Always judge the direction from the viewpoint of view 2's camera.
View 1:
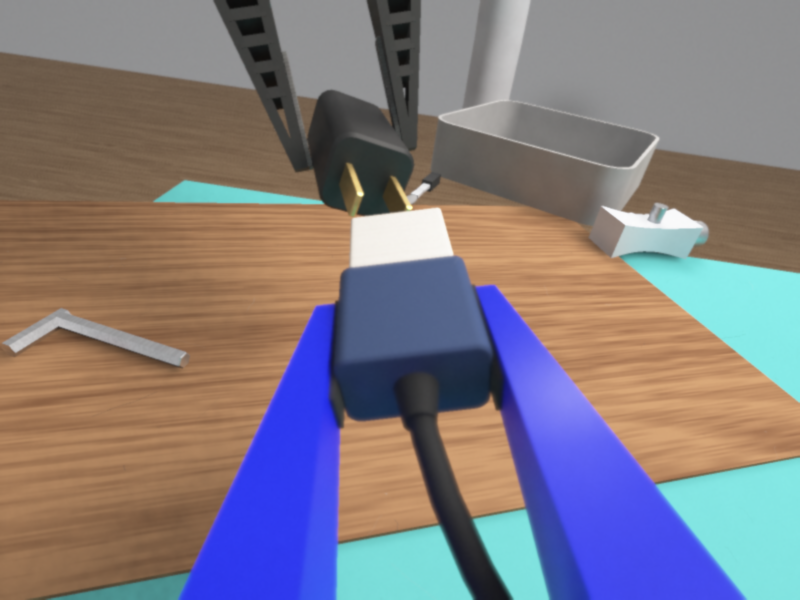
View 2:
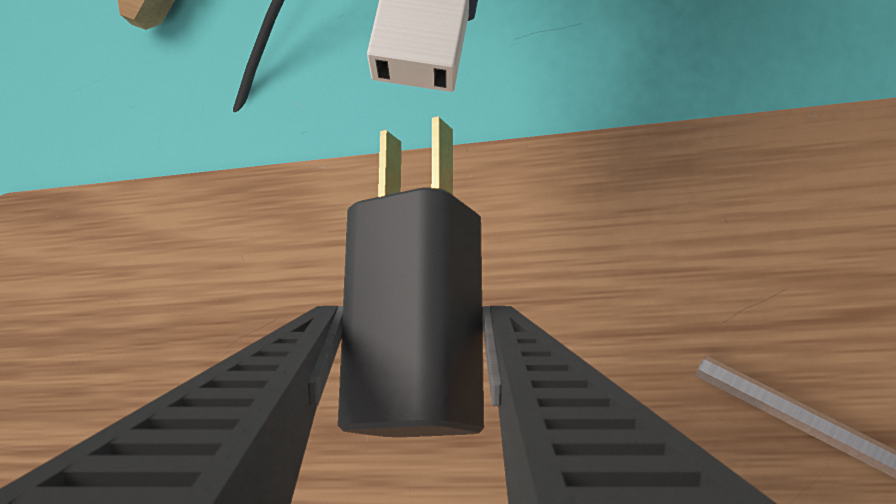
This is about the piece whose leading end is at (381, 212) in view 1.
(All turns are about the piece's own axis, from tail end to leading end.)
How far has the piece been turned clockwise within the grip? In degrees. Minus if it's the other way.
-28

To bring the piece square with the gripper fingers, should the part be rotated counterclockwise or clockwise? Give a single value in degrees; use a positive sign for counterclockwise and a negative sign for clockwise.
-28
